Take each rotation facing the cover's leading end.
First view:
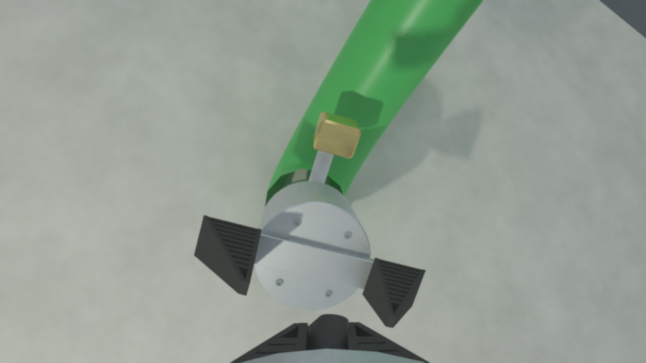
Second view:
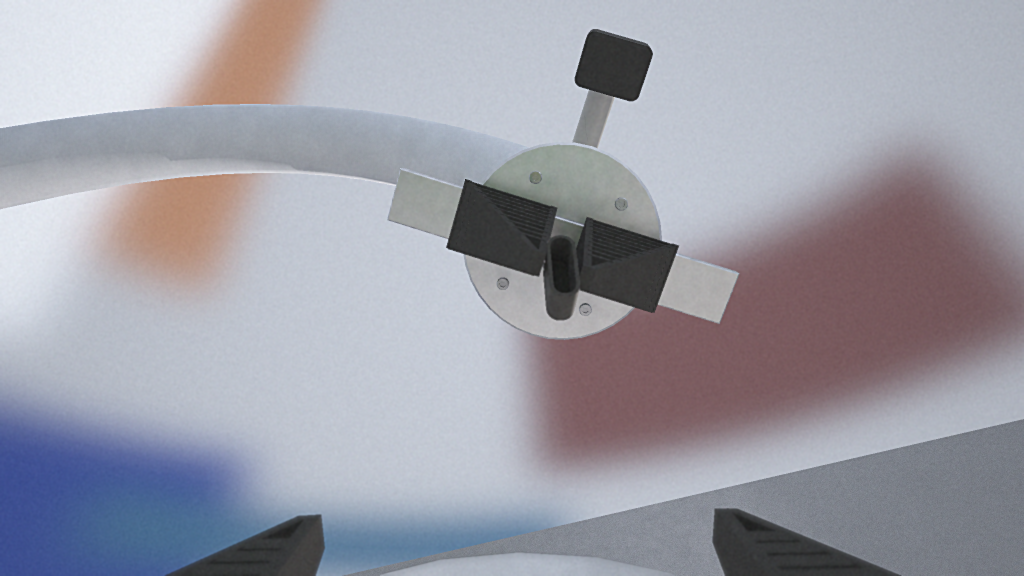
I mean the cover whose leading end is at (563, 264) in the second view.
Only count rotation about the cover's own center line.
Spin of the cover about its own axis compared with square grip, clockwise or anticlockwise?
anticlockwise
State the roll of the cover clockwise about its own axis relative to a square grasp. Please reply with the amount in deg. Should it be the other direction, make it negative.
-19
